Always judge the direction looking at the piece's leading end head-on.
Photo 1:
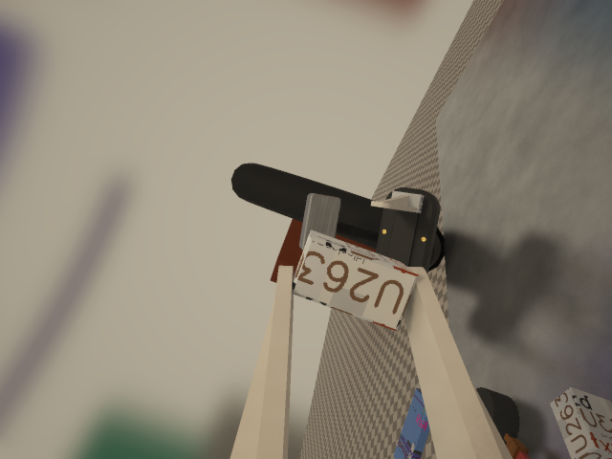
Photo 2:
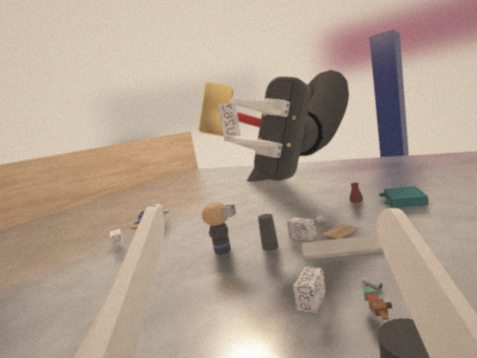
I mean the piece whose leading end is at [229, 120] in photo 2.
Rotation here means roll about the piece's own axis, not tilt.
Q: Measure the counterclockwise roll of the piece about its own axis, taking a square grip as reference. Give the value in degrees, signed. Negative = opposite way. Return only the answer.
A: 19

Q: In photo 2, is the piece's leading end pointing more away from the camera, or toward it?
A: toward

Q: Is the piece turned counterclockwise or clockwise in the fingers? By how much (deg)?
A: counterclockwise, 19°
